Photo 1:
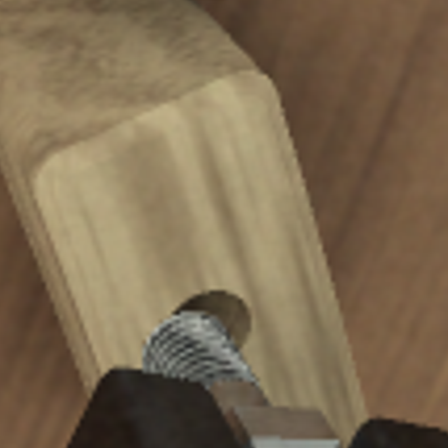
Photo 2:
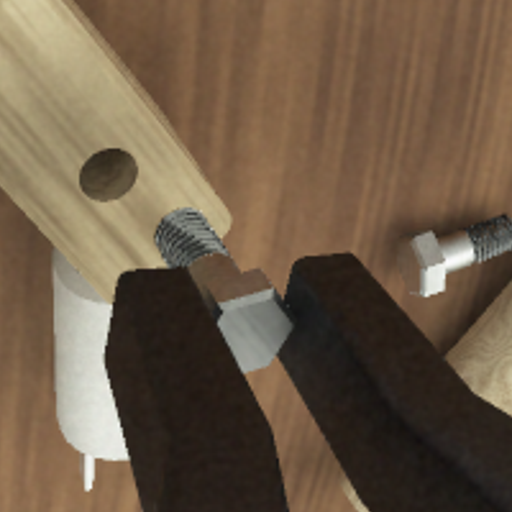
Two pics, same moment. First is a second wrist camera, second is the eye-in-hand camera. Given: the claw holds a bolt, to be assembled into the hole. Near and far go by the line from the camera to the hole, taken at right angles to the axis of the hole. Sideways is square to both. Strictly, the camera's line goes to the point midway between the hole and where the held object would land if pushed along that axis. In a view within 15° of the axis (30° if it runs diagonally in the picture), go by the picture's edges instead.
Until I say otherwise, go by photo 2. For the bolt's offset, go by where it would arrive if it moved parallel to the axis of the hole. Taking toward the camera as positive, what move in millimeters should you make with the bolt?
6.8 mm
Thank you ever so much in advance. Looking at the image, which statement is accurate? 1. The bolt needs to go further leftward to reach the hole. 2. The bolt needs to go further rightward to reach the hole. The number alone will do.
1
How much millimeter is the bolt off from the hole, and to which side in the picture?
5.1 mm to the right
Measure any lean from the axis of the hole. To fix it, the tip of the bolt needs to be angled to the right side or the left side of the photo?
It needs to be angled to the right side.
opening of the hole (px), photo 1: x=206, y=331
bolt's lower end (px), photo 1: x=183, y=349
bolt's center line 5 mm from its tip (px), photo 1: x=200, y=378
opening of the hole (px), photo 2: x=108, y=175
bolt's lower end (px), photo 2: x=179, y=230
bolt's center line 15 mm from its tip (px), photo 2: x=218, y=292
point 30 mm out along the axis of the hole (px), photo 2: x=168, y=294
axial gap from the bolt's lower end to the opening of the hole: 10.9 mm
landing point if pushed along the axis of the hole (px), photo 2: x=157, y=191
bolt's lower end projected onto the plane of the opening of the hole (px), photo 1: x=146, y=286
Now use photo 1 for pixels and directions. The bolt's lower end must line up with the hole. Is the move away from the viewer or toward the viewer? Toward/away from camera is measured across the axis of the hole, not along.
away
